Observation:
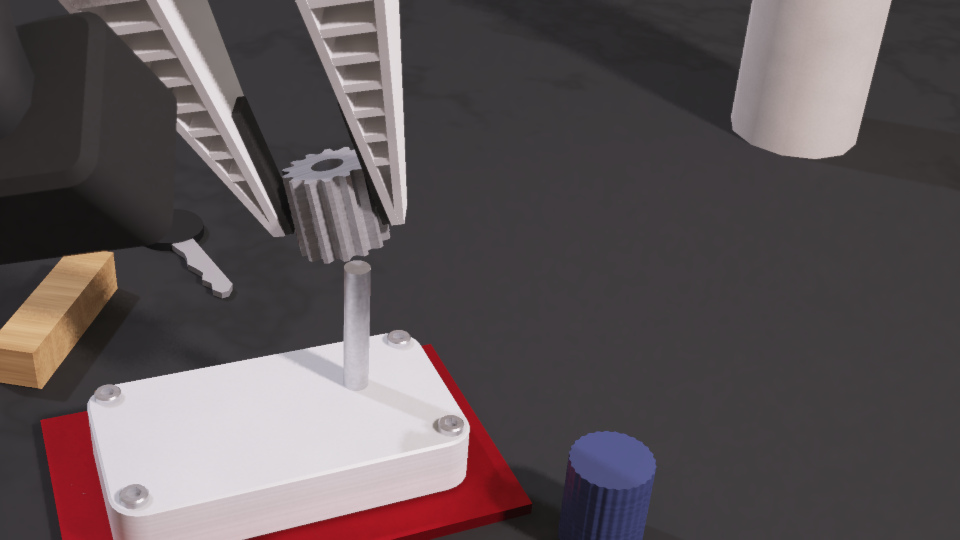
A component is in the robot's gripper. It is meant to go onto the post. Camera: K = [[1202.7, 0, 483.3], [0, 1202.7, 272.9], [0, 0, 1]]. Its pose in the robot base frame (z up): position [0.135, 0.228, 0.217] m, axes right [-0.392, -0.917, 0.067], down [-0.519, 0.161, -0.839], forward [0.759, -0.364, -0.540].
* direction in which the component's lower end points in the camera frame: [0.17, 0.88, 0.44]
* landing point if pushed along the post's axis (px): [345, 276]

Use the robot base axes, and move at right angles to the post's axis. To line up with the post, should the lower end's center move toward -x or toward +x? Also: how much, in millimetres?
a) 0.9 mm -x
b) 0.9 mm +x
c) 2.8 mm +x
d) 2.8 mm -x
c

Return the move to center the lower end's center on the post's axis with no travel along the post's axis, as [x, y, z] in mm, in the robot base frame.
[2.8, -3.9, 0.0]

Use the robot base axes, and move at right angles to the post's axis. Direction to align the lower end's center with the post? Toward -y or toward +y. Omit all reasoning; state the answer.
-y
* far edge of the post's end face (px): [357, 260]

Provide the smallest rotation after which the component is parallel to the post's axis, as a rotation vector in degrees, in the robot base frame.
[10, -11, 0]
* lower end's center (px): [345, 242]
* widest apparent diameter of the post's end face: 27 px
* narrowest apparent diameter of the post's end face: 14 px

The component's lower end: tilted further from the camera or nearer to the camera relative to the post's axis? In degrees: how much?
nearer, 8°

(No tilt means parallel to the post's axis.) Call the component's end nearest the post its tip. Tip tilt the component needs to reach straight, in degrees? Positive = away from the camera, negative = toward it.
+8°
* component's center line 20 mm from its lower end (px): [327, 165]
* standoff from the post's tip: 9.6 mm

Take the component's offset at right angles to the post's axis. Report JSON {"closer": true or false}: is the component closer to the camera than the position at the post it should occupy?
{"closer": true}
